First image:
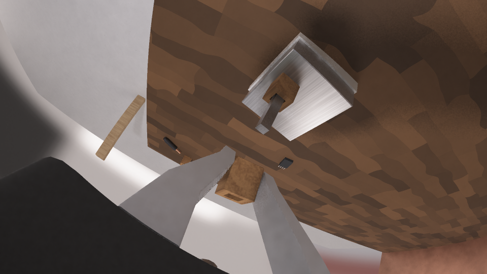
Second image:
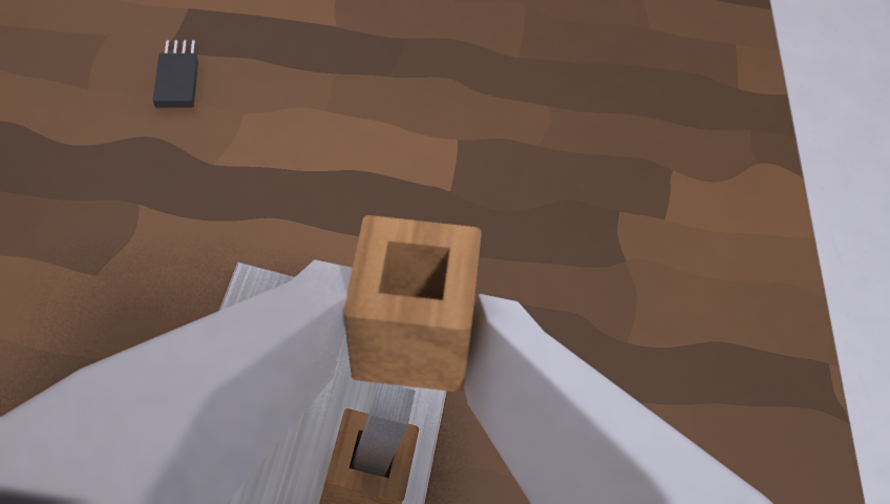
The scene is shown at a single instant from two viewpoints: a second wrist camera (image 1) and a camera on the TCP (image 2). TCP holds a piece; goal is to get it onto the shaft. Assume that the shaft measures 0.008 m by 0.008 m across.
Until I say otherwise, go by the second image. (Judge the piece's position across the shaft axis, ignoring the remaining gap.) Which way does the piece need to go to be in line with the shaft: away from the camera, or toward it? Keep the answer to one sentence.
It needs to go away from the camera.

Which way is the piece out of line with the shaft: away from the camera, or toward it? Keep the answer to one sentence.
It is out of line toward the camera.

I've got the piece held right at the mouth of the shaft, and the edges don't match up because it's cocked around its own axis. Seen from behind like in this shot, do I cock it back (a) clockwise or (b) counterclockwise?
a

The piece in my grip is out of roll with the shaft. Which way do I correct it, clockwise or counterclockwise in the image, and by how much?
Clockwise, by 4°.

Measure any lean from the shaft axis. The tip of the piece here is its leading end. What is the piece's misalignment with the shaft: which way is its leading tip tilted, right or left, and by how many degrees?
Right, 10 degrees

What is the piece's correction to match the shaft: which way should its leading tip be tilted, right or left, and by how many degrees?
Left, 10 degrees

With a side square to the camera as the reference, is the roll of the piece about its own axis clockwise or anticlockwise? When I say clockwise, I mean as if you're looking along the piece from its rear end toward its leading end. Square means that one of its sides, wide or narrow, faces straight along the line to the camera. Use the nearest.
clockwise

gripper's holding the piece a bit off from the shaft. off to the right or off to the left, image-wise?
to the left

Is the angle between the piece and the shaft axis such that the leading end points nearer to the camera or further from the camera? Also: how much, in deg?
0°
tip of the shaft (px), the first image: (262, 129)
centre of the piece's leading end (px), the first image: (244, 165)
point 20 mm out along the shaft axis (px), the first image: (250, 150)
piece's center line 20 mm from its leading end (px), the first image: (234, 195)
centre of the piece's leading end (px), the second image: (414, 337)
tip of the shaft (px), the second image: (393, 402)
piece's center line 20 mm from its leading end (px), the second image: (414, 275)
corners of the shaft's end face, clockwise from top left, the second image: (379, 381), (415, 390), (408, 424), (371, 415)
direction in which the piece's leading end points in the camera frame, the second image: [-0.04, 0.57, 0.82]
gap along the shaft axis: 3.24 cm
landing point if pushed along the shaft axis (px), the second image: (388, 404)
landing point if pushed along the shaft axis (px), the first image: (263, 129)
